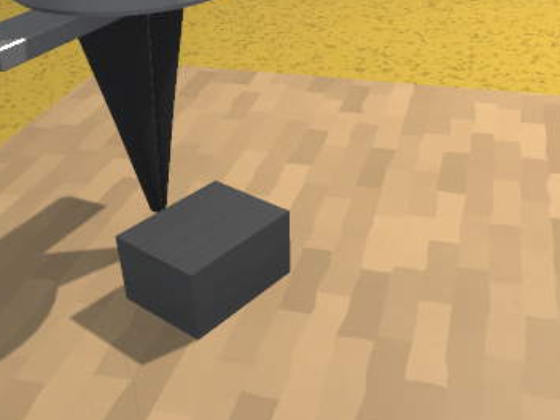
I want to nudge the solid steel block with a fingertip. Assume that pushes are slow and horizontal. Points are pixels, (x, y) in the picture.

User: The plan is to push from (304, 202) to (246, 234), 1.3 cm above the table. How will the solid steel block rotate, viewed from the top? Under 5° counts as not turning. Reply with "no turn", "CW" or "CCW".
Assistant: no turn

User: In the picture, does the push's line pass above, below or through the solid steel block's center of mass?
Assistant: Through it

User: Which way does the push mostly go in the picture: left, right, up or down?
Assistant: left
